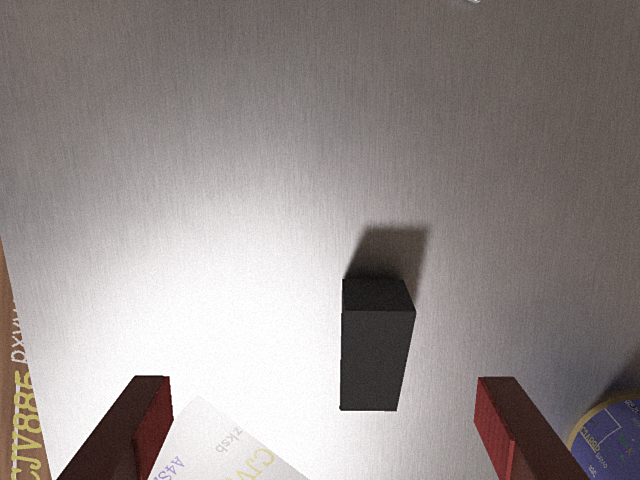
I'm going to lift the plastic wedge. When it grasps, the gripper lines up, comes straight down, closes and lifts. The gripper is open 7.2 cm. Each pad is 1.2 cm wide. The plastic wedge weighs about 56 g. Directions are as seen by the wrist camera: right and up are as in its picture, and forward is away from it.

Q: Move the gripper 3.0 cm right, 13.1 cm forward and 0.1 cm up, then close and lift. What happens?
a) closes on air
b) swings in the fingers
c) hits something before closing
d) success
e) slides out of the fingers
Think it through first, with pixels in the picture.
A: Open fingertips: (309, 313) and (455, 314)
Their height above the table: 3.3 cm
Way in: clear.
The fingers overlap it by 0.8 cm from their tips.
Width at the pads: 3.3 cm
Once gripped, the pads press on it head-on.
Weight: about 56 g
Center of mass: (373, 339), 2.5 cm horizontally from the middle of where it's gripped
The pads can hold that.
Answer: d

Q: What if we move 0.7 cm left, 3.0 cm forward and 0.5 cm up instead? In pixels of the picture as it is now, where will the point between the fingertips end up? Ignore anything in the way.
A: (300, 350)

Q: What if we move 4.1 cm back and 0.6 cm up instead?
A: (325, 439)

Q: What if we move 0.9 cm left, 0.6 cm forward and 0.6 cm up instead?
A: (288, 367)
